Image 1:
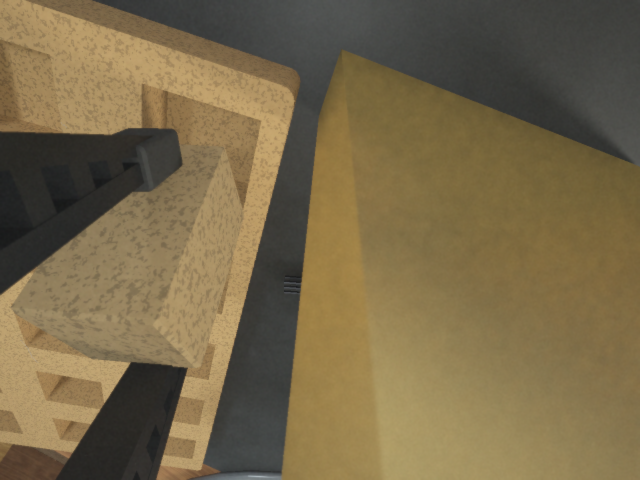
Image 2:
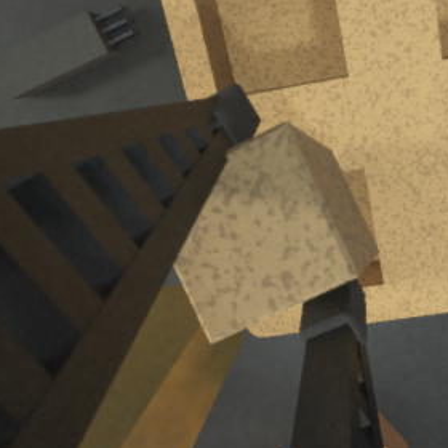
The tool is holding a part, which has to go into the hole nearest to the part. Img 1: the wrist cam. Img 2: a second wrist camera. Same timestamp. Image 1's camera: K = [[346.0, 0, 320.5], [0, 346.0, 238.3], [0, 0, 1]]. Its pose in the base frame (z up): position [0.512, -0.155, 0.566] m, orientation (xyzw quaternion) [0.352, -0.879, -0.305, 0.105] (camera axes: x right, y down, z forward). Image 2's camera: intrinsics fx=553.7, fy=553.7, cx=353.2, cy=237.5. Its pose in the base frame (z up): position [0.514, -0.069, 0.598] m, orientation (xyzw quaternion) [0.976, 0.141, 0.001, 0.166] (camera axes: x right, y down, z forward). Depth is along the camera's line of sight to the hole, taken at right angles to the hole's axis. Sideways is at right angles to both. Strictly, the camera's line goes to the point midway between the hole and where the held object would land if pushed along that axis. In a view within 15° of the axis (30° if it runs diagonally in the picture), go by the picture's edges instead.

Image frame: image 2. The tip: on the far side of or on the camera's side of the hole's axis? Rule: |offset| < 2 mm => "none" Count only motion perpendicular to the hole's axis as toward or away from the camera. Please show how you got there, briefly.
Image 2: tip at [306, 224], hole at [314, 237]
Image 1: tip at [190, 180], hole at [197, 155]
Let g be the gap along the axis, d the offset away from image 2's camera, and s the offset to the right in image 2
s ≈ -2.3 mm
In image 2 it looks -1.9 mm out along the axis: 0.34 g + 0.94 d + 0.03 s = -1.9
In image 1 it looks 5.7 mm out along the axis: 0.52 g - 0.85 d - 0.09 s = 5.7
Solving: g = 4.6 mm, d = -3.6 mm
Answer: camera's side
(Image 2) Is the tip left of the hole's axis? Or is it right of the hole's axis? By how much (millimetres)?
left, 2.3 mm
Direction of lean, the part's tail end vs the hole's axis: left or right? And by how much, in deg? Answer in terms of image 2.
left, 9°
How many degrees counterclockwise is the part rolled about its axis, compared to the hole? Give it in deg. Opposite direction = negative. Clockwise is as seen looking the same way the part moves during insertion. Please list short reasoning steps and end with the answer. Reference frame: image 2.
Across its tip, its midline runs from [284, 178] to [328, 271]
Matched to the hole, that would run from [299, 173] to [314, 275]
So it's rolled about 17° counterclockwise
Answer: 17
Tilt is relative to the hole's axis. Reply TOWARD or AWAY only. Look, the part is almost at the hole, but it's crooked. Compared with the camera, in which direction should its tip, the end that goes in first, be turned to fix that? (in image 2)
TOWARD
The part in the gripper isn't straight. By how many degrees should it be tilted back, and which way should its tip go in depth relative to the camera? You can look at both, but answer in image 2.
13°, tip toward the camera
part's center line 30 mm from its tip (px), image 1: [139, 295]
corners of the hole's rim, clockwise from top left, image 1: [141, 83], [261, 120], [242, 212], [142, 186]
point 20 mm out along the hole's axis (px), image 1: [165, 199]
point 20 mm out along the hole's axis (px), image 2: [301, 274]
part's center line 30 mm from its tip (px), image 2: [265, 231]
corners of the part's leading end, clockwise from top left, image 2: [240, 200], [330, 155], [375, 249], [283, 292]
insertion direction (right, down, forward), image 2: [0.05, -0.32, 0.94]
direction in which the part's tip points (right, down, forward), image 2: [0.12, -0.06, 0.99]
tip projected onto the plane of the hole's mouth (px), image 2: [309, 218]
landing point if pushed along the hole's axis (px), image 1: [196, 171]
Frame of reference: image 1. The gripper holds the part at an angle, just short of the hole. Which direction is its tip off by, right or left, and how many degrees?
Left, 8 degrees
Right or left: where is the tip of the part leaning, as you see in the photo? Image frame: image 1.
left
